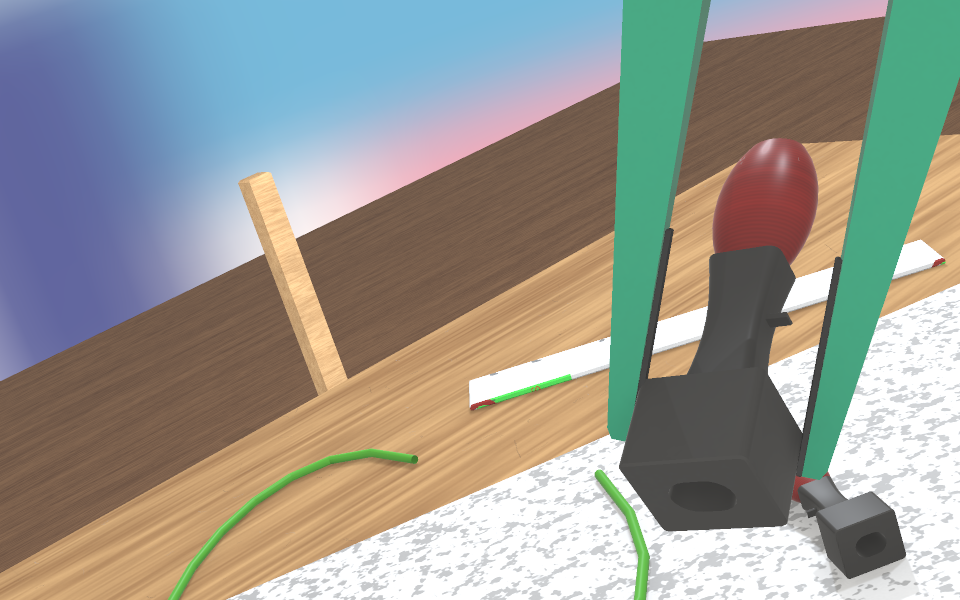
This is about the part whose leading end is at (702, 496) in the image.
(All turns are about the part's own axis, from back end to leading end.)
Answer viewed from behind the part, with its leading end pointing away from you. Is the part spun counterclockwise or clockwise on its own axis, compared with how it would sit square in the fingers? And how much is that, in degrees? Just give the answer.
28° clockwise

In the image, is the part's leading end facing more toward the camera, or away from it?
Toward
